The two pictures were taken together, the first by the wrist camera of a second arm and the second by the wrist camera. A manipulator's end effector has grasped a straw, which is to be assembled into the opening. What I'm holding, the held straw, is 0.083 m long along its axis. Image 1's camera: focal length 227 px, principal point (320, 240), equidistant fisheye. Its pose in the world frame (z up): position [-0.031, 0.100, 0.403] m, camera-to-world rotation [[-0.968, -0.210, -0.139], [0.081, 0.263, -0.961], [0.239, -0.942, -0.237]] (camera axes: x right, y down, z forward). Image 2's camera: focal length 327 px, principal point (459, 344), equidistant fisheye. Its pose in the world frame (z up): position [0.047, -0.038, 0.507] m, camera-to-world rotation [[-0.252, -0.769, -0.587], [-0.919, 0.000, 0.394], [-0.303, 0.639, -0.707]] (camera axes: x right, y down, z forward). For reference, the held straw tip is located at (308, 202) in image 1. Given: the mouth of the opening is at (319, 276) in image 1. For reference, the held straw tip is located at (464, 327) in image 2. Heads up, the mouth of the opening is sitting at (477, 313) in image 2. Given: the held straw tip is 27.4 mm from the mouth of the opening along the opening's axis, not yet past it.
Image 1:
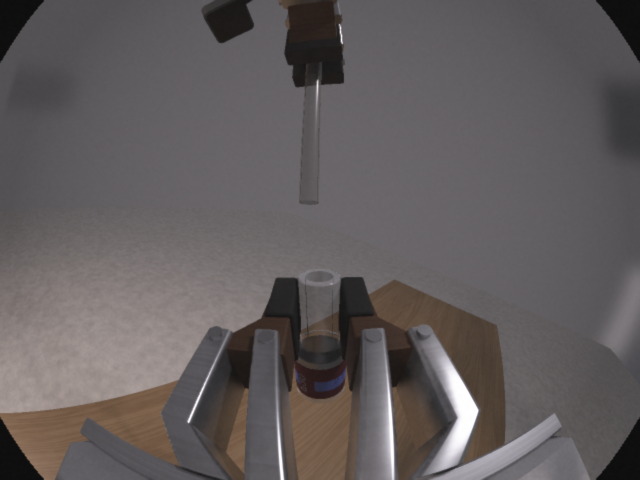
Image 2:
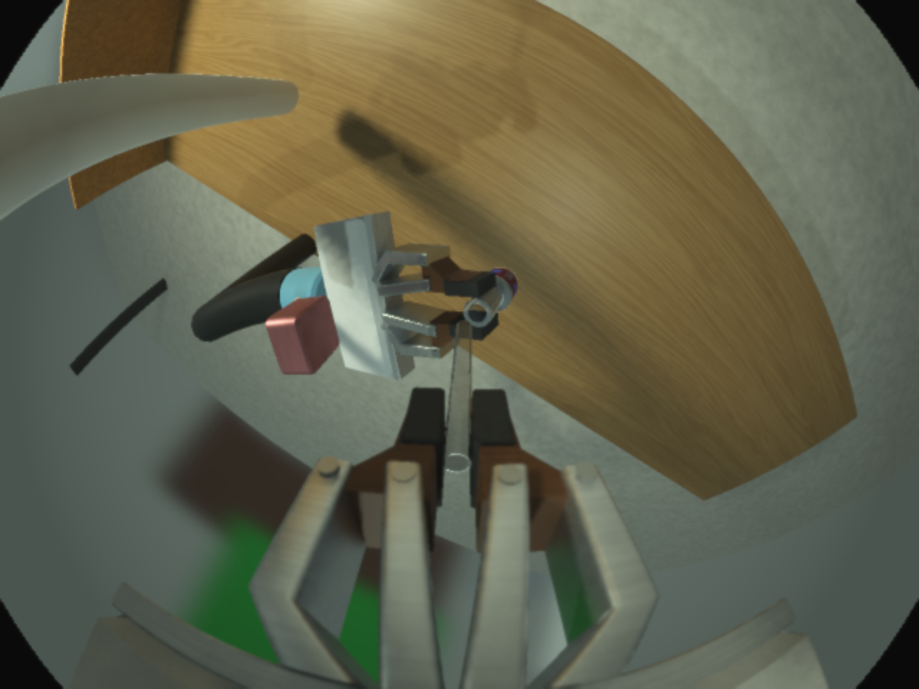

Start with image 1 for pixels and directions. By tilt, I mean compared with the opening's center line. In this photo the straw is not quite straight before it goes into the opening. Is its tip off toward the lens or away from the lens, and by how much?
Toward the lens, 17°
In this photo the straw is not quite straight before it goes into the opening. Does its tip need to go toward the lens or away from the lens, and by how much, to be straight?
Away from the lens, 17°
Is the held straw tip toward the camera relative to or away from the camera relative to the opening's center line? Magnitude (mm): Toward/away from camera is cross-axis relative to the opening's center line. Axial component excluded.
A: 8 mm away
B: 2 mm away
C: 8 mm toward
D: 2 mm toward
B
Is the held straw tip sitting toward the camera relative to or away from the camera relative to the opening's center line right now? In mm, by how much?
2 mm away
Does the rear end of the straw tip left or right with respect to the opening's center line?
Right
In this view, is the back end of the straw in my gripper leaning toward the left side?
No
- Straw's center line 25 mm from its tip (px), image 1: (310, 140)
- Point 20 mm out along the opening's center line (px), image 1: (318, 223)
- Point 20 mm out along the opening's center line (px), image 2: (465, 327)
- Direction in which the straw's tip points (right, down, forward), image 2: [0.04, -0.45, 0.89]
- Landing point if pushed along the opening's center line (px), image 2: (480, 307)
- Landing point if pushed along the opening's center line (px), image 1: (310, 274)
